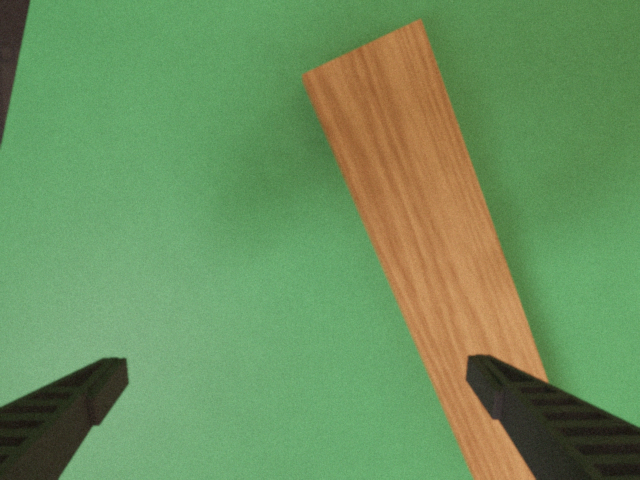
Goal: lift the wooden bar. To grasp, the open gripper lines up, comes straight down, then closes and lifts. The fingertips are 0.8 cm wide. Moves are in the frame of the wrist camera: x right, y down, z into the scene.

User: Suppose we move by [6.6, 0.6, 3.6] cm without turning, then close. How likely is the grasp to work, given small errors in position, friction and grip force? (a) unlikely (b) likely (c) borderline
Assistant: c

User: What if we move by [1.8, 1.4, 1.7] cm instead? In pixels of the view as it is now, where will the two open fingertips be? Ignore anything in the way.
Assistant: [210, 398] and [502, 394]
